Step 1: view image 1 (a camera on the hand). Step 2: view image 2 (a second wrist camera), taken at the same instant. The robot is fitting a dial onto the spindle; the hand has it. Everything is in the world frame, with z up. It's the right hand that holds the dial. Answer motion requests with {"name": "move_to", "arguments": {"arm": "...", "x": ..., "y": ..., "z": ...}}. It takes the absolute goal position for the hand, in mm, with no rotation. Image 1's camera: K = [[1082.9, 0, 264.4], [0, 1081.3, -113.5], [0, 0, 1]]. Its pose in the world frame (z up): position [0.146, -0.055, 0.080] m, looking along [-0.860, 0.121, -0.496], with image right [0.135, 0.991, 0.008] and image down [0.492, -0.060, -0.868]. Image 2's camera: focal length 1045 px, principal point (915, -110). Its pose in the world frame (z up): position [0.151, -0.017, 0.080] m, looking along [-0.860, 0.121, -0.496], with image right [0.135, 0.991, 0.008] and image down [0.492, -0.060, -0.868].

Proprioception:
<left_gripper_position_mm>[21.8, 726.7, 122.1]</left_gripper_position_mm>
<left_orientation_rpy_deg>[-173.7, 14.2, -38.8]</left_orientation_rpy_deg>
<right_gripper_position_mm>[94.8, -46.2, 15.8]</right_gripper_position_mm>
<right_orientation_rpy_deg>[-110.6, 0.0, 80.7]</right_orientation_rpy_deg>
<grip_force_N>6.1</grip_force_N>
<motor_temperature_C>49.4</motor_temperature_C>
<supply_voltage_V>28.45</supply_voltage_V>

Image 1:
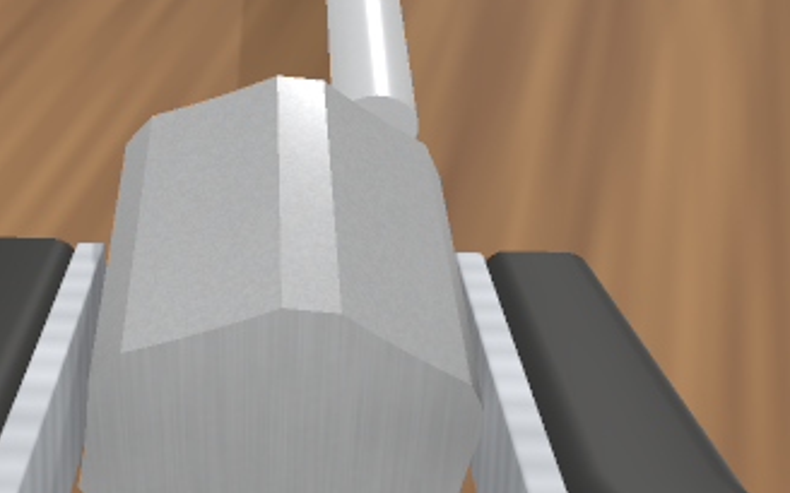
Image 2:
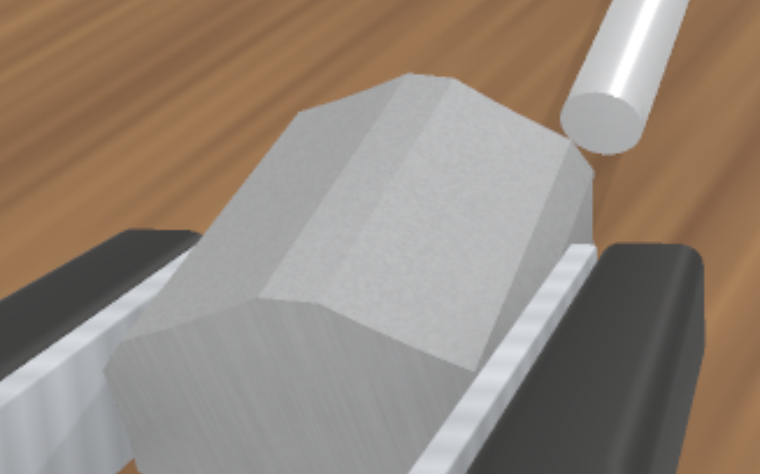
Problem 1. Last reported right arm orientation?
[-110.6, 0.0, 80.7]
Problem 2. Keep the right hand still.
{"name": "move_to", "arguments": {"arm": "right", "x": 94.8, "y": -46.2, "z": 15.8}}
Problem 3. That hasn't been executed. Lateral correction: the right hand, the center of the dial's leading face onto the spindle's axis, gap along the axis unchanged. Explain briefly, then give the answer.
Now at [94.8, -46.2, 15.8]
Move by [1.3, 8.6, -2.9]
x: 94.8 + 1.3 = 96.1
y: -46.2 + 8.6 = -37.6
z: 15.8 - 2.9 = 12.9
=> {"name": "move_to", "arguments": {"arm": "right", "x": 96.1, "y": -37.6, "z": 12.9}}
